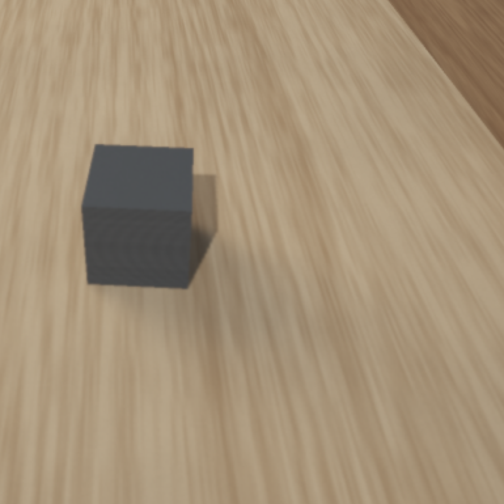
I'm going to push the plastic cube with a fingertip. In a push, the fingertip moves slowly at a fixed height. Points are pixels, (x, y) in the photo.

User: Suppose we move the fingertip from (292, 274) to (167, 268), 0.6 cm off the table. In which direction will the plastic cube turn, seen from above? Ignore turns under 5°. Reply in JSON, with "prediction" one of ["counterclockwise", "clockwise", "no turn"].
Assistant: {"prediction": "clockwise"}
